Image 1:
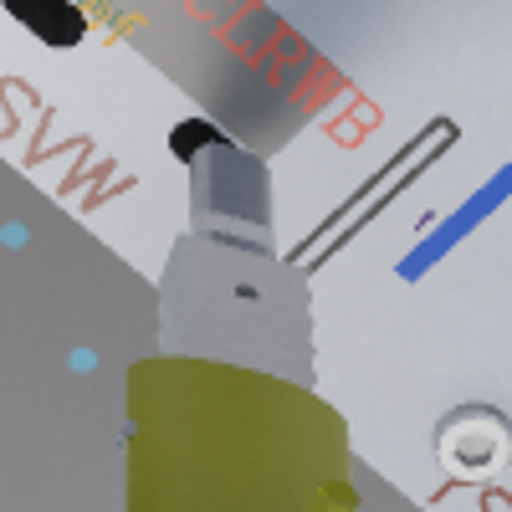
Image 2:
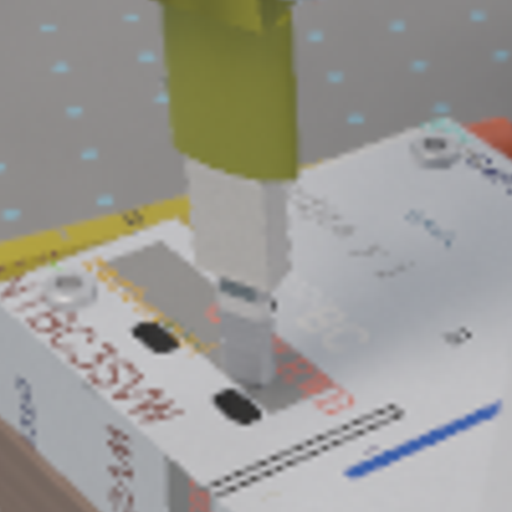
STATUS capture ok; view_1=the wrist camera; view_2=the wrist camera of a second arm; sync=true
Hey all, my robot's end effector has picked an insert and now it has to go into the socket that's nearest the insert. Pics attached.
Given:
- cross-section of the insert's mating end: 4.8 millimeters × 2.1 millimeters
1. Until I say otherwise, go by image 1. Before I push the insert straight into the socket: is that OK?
No. Tilt the insert's back end 6° toward the viewer, pivoting on its tip. Roll it 24° clockwise, as seen from its back end. Shift the insert 1.0 mm to the left and 0.9 mm away from the viewer. Then guide it straight in.
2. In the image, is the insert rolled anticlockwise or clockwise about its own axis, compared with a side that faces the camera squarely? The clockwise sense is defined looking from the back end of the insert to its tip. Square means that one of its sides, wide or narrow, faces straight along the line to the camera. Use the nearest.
clockwise
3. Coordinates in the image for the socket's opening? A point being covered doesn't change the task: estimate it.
(211, 155)
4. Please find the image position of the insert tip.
(229, 158)
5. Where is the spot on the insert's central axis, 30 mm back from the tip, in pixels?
(240, 483)
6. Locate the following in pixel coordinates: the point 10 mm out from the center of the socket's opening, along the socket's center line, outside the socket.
(213, 236)
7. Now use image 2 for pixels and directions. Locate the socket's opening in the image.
(236, 407)
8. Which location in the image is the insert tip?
(250, 379)
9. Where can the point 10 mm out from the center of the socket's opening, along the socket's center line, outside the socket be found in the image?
(233, 307)
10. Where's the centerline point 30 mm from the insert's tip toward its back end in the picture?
(230, 86)
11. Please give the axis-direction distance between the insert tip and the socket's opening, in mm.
2.3 mm
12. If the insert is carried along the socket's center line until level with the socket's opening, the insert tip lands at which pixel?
(250, 402)
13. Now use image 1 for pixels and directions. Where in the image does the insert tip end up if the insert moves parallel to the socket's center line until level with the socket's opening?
(229, 140)
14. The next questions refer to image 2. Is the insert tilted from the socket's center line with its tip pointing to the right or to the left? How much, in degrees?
right, 1°
